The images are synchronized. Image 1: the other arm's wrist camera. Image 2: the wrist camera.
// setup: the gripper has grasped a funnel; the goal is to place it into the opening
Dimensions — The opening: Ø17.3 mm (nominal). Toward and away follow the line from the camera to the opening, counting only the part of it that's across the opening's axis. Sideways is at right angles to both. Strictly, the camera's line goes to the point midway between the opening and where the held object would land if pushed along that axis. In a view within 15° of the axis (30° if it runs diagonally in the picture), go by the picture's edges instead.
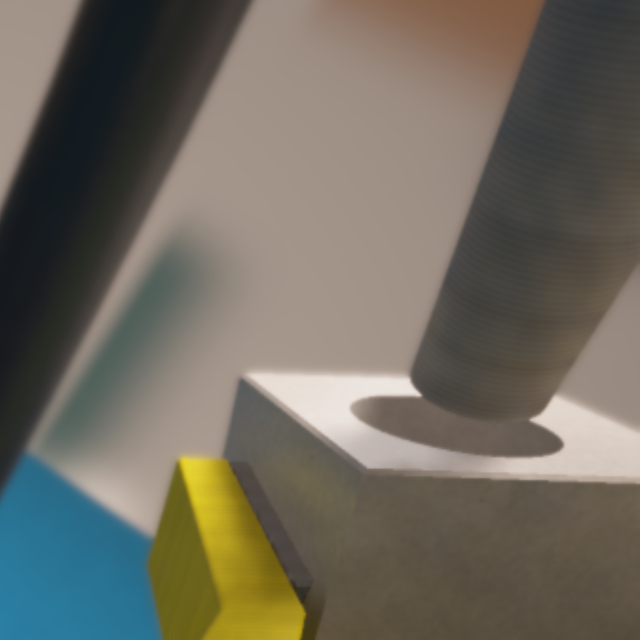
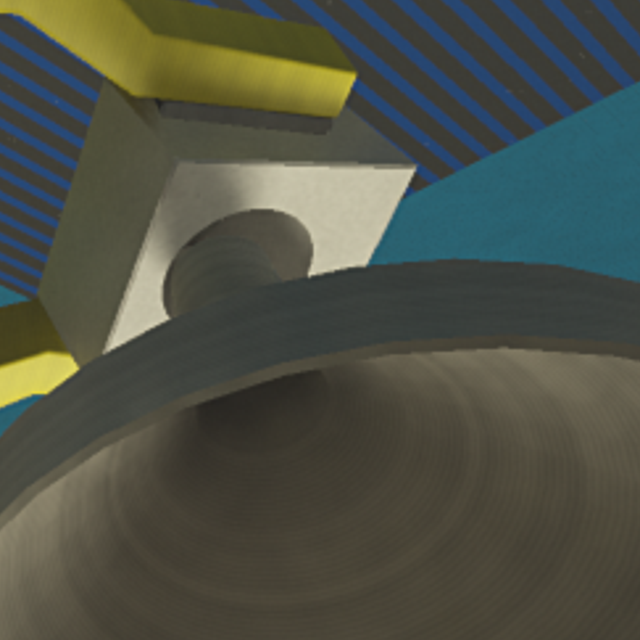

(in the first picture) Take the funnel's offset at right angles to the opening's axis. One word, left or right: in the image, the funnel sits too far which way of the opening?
right
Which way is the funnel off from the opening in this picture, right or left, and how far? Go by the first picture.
Right, 1 mm
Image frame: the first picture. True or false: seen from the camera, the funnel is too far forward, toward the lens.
True
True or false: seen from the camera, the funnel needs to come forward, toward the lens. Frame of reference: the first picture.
False
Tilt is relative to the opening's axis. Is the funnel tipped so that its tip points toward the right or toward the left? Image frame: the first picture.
Its tip points toward the left.
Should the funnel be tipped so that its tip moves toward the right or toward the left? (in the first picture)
Its tip should move toward the right.
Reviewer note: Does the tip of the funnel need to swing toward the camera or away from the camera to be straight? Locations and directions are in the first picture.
The tip needs to swing 16° toward the camera.
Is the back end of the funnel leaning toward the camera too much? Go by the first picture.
Yes
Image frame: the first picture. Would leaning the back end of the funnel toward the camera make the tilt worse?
Yes
